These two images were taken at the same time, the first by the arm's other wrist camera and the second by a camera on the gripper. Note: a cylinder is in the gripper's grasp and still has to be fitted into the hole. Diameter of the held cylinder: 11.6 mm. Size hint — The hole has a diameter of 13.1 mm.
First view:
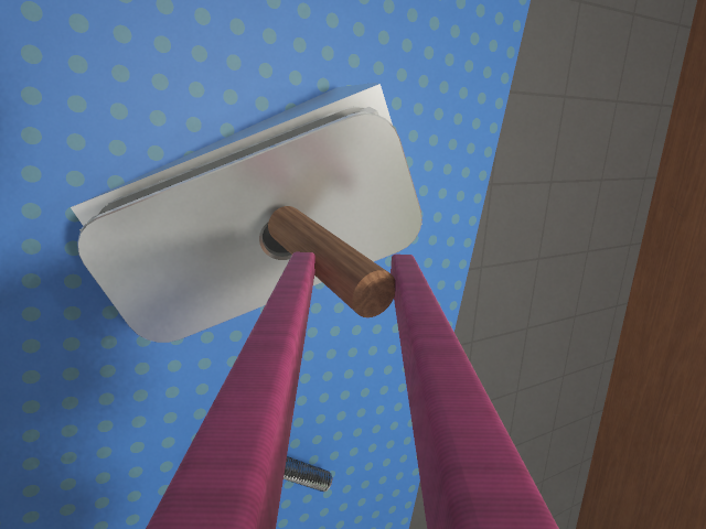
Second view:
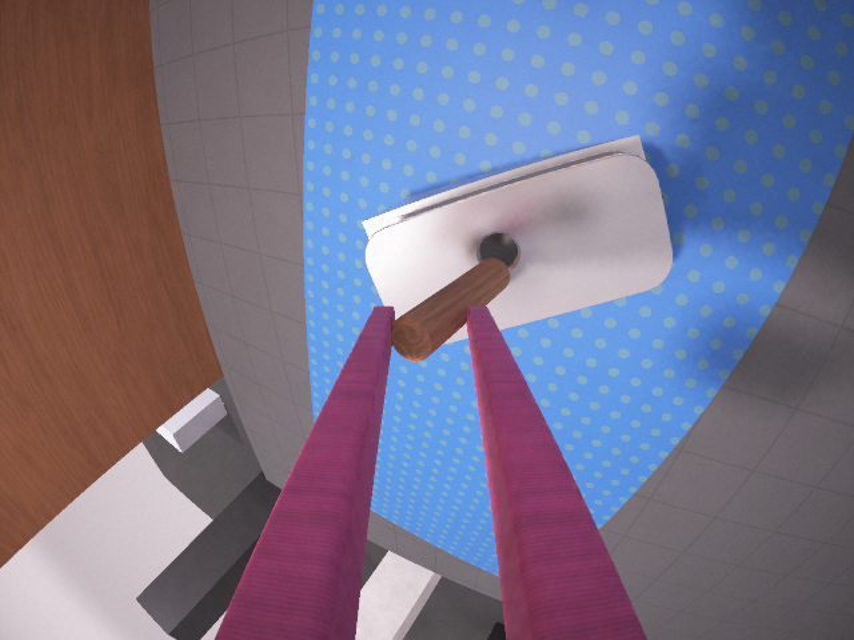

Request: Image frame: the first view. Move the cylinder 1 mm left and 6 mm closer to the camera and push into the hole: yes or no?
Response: No. That move goes the wrong way. Swing the cylinder's tail end 20° left, pivoting on its tip. Shift the cylinder 1 mm left and 6 mm farther from the camera. Then slide it straight in.
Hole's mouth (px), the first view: (282, 239)
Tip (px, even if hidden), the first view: (284, 223)
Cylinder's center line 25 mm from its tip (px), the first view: (320, 251)
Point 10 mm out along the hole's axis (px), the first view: (284, 251)
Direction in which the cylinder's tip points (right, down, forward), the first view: [-0.50, -0.37, 0.78]
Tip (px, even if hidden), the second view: (495, 273)
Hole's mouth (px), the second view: (498, 252)
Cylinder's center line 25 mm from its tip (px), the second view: (462, 299)
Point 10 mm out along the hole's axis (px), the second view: (497, 262)
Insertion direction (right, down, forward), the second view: [0.17, -0.42, 0.89]
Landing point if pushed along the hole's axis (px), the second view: (495, 271)
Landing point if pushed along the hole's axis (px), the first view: (284, 220)
